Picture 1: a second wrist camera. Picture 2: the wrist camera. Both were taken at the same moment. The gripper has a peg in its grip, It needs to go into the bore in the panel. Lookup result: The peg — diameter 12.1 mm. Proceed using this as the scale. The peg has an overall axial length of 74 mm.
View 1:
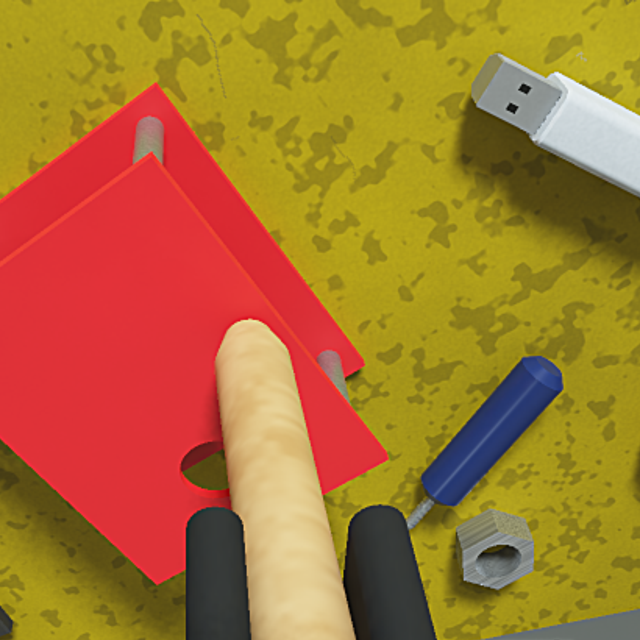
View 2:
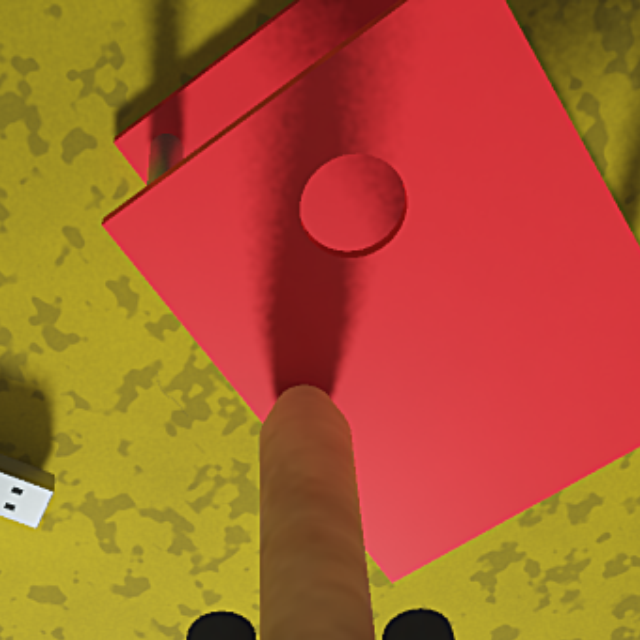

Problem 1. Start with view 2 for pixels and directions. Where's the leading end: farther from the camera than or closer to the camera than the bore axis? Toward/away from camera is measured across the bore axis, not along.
Farther

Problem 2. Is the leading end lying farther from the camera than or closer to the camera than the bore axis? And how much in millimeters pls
Farther, 26.0 mm

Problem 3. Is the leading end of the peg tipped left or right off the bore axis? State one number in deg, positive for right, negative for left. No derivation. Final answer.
+3

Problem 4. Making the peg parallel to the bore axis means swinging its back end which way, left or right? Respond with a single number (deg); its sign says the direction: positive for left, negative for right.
-3
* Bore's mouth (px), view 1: (216, 470)
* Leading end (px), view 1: (248, 341)
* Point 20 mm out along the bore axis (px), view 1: (219, 545)
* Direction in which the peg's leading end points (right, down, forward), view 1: [-0.06, -0.62, 0.78]
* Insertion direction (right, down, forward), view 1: [-0.01, -0.62, 0.78]
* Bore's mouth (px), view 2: (353, 207)
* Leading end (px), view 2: (303, 411)
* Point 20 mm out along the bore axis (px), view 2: (373, 273)
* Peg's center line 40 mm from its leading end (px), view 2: (314, 592)
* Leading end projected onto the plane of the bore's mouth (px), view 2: (302, 406)
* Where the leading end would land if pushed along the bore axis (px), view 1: (247, 337)

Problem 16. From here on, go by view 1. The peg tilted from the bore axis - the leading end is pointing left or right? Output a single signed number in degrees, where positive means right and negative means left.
-3

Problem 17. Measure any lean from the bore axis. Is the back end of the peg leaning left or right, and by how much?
Right, 3°
